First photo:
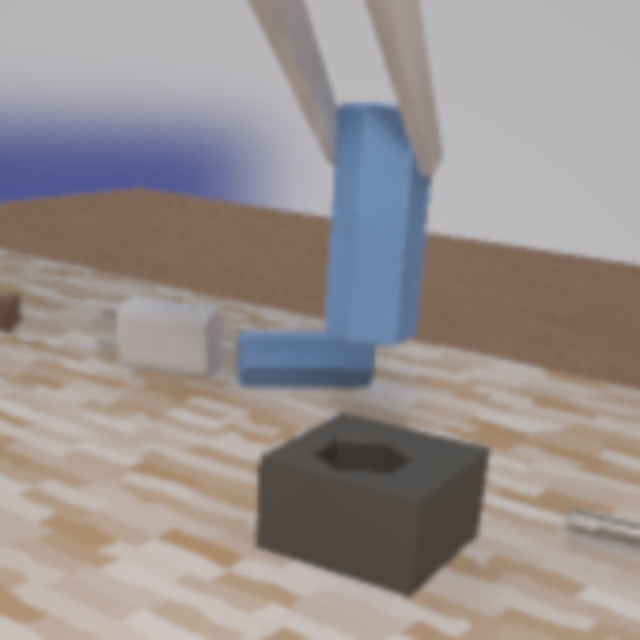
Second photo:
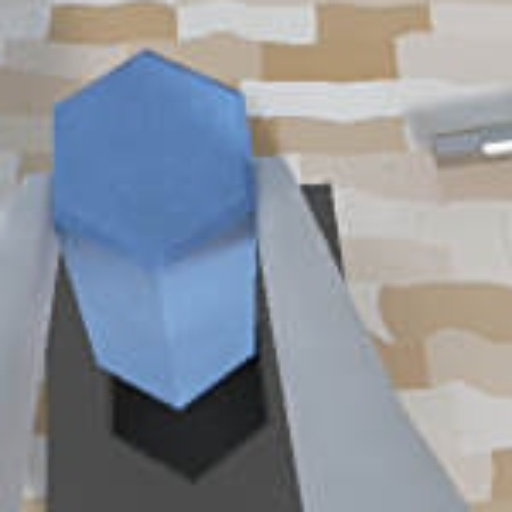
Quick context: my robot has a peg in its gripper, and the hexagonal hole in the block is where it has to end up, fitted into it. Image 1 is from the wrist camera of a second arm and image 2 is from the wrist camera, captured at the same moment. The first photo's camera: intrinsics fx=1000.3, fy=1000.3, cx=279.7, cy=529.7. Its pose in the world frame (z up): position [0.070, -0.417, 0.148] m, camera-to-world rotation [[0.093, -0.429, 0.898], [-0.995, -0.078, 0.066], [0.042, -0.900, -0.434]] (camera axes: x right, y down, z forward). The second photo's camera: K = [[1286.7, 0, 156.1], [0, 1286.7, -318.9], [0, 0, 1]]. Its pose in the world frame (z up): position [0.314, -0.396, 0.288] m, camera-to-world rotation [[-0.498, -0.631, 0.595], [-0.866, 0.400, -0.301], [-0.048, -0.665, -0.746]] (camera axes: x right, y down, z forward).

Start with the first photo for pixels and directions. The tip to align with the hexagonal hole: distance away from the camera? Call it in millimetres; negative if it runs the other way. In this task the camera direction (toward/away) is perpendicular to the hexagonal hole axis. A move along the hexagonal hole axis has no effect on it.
-0.4
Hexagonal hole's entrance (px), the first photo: (362, 454)
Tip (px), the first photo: (369, 336)
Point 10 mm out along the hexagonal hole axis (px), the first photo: (365, 425)
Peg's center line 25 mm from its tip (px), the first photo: (376, 252)
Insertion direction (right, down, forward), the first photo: [-0.04, 0.90, 0.43]
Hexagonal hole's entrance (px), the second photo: (186, 376)
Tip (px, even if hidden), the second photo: (173, 312)
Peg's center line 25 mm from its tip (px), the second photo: (166, 260)
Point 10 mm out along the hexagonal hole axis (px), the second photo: (184, 360)
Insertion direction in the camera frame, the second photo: [0.05, 0.66, 0.75]
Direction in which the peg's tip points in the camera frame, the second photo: [0.05, 0.66, 0.75]
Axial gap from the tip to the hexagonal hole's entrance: 38.1 mm
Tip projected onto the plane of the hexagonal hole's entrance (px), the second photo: (181, 376)
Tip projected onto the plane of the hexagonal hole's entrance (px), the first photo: (360, 454)
